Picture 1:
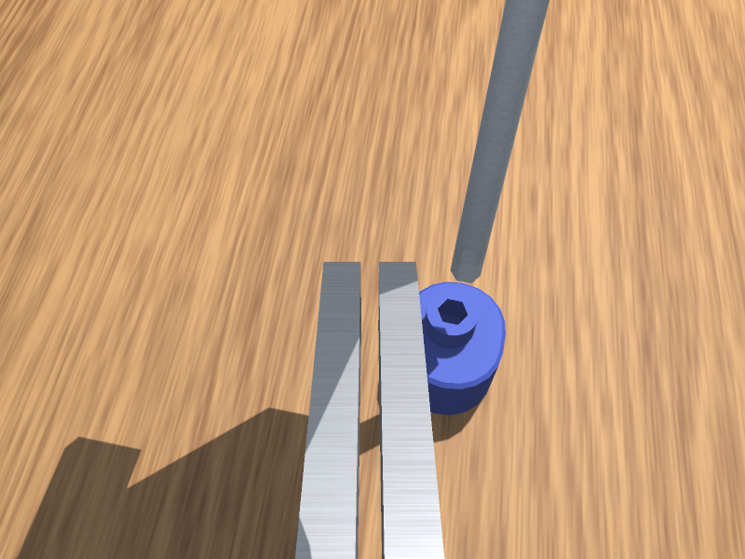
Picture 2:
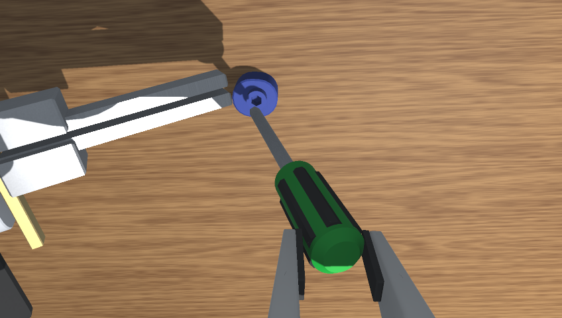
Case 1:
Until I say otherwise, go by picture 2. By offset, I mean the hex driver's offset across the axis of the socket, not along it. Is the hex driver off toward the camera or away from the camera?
away from the camera
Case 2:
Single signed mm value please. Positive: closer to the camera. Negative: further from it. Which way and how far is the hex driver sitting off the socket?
-0.7
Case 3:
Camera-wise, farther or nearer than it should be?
Farther
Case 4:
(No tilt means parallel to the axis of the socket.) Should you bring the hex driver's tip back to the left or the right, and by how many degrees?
The right, 15°
